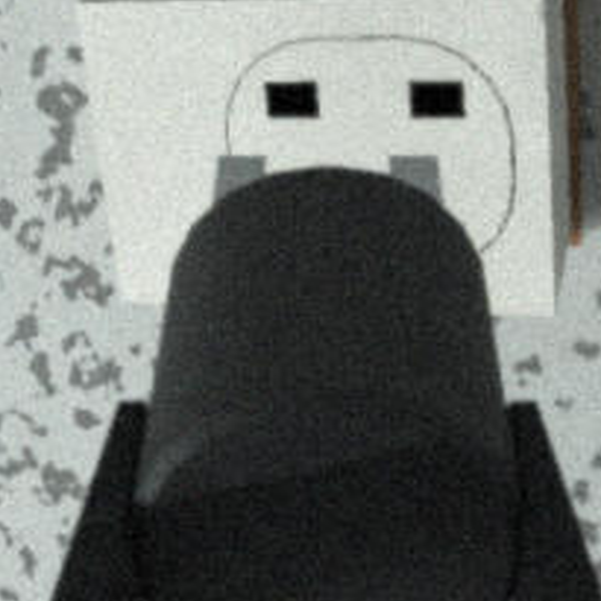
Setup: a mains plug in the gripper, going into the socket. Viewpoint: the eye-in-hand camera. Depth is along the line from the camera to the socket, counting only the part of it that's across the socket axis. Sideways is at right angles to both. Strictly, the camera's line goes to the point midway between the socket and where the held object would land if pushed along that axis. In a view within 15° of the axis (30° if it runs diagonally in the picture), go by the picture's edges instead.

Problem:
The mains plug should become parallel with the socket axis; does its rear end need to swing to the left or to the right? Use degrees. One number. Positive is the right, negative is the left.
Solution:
-14
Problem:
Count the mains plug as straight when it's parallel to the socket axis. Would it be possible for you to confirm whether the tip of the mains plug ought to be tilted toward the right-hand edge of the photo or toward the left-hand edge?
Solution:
It ought to be tilted toward the right-hand edge.
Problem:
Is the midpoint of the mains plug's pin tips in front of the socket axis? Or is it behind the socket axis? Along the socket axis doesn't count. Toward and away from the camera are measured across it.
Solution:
in front
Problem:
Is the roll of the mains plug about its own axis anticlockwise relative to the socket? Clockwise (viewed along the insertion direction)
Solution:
no
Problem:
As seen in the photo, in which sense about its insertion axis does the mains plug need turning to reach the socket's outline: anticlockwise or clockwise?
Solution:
anticlockwise
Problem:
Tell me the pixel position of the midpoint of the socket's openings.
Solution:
x=368, y=158
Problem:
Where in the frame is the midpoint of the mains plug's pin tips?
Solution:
x=327, y=230
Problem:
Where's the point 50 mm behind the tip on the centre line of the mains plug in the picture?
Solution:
x=327, y=473
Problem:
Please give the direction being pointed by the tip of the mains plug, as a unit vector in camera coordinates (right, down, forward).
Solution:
[0.00, -0.47, 0.88]
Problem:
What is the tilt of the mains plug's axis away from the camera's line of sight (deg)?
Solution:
31°
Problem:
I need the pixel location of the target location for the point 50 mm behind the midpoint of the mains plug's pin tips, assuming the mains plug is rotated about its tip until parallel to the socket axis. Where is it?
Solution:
x=219, y=438
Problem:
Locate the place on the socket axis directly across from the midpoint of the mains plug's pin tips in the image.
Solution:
x=324, y=245
